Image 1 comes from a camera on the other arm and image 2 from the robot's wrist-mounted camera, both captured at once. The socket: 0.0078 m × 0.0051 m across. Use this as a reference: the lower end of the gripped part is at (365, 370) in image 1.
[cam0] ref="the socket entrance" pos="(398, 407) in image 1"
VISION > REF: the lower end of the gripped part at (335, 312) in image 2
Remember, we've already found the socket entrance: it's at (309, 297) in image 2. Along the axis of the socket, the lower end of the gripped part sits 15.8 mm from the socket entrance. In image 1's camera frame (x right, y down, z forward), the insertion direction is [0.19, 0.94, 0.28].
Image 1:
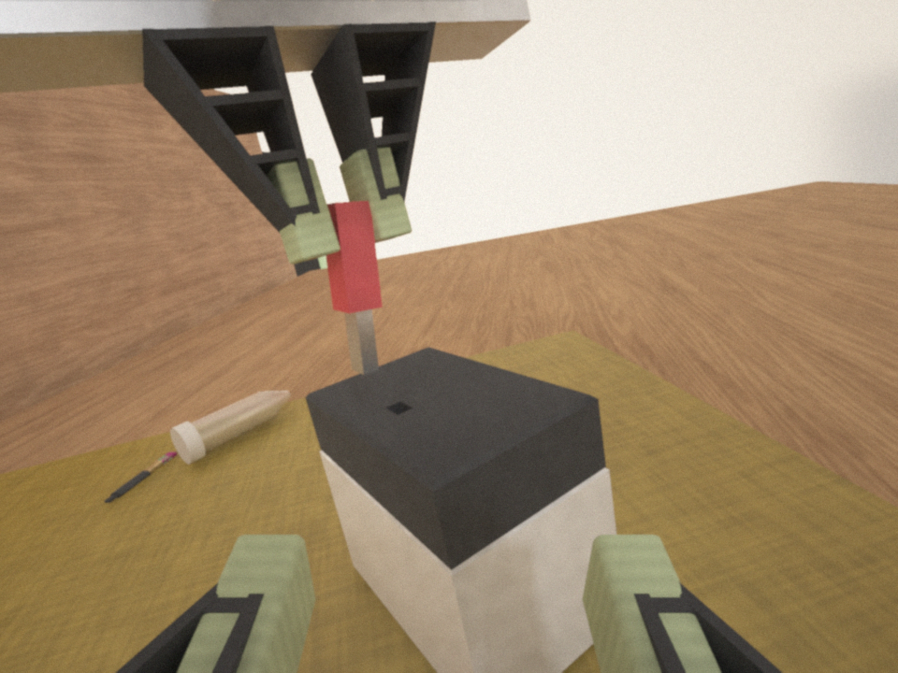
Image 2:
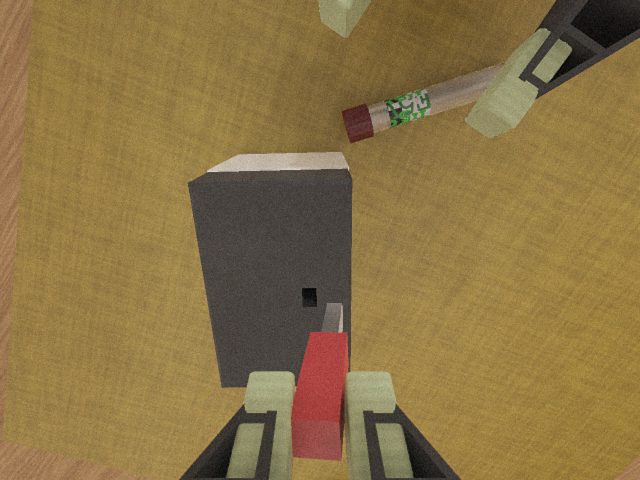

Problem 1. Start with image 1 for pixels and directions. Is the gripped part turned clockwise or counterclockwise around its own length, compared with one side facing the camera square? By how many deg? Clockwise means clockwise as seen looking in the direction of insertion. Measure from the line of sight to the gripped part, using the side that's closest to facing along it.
counterclockwise, 25 degrees
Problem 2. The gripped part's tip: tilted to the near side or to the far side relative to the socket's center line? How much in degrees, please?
near side, 2 degrees
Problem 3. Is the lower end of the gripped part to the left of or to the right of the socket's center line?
left
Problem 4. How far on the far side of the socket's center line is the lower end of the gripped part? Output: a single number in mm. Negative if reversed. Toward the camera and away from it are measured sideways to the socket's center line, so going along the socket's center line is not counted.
-7
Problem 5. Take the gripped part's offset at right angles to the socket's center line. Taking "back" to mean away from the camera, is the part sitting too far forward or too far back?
too far forward
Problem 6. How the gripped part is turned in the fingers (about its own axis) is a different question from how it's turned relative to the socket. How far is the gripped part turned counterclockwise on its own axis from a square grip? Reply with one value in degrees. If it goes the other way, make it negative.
+4
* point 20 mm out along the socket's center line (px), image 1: (383, 343)
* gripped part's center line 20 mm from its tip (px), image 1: (356, 296)
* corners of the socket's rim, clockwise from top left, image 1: (385, 407), (400, 401), (413, 408), (397, 415)
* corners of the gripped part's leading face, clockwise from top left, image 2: (327, 302), (342, 302), (343, 322), (328, 322)
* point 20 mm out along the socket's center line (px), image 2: (307, 332)
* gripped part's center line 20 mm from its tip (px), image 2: (328, 356)
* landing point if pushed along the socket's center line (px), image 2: (333, 287)
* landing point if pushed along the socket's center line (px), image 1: (378, 423)
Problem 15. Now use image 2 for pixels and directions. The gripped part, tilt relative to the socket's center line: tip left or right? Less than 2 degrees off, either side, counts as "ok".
right
